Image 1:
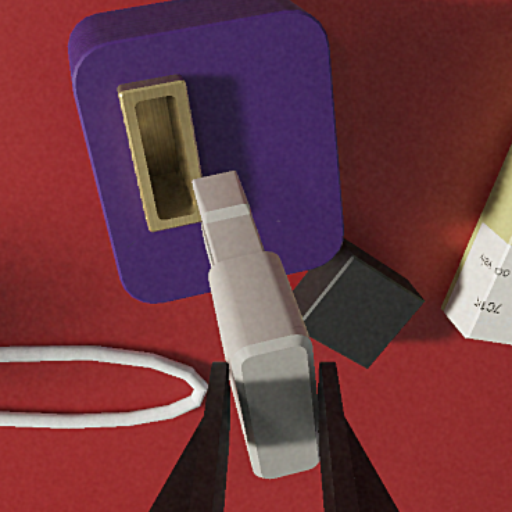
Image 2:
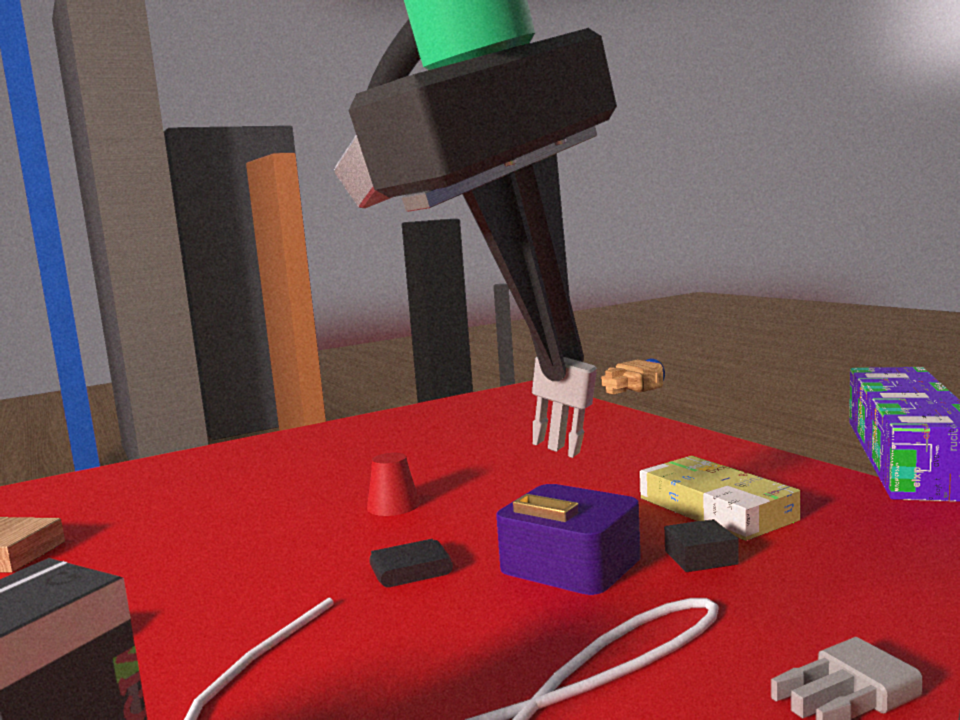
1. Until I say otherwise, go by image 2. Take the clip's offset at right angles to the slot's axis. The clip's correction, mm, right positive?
-7 mm
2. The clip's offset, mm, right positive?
7 mm
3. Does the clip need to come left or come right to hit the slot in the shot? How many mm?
Left, 7 mm
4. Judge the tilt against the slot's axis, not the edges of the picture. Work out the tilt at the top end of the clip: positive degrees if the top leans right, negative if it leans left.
+9°
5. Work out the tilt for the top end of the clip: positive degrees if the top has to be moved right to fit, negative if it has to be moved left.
-9°
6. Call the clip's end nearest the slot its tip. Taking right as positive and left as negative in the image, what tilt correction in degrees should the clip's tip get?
9°
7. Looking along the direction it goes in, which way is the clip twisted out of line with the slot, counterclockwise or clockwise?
It's twisted 2° counterclockwise out of line.
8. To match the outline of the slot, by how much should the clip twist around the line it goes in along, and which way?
Clockwise, 2°.
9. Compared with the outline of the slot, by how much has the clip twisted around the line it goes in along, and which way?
Anticlockwise, 2°.
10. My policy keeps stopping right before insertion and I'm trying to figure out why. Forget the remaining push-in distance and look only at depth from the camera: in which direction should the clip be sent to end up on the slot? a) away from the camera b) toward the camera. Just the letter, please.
b
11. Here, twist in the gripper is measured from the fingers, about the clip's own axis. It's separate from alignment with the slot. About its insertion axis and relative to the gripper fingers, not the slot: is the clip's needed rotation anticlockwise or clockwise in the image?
clockwise
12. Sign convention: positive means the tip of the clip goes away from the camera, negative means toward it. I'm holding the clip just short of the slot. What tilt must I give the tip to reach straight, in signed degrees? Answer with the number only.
-8
